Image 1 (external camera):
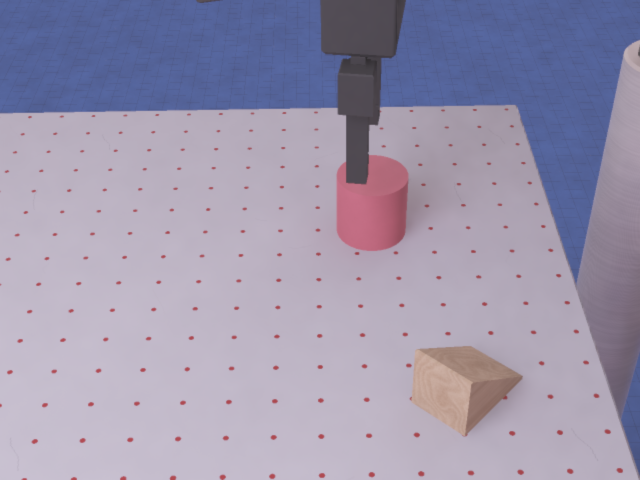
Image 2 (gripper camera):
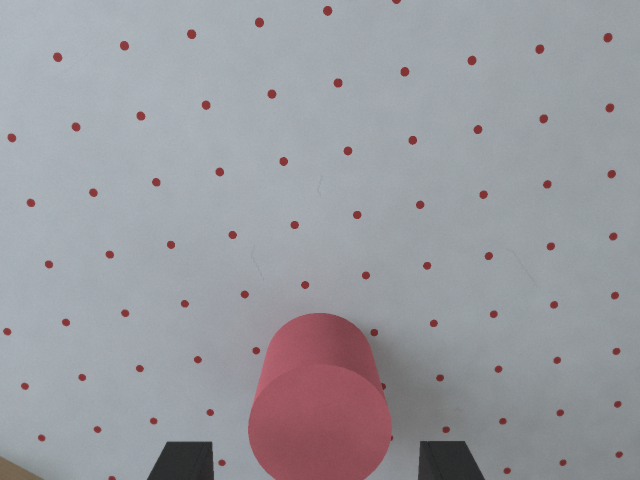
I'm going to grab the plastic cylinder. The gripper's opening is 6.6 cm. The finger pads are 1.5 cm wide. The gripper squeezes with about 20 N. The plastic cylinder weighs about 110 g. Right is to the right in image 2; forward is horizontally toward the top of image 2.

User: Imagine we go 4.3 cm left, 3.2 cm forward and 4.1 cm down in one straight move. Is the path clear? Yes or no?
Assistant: No
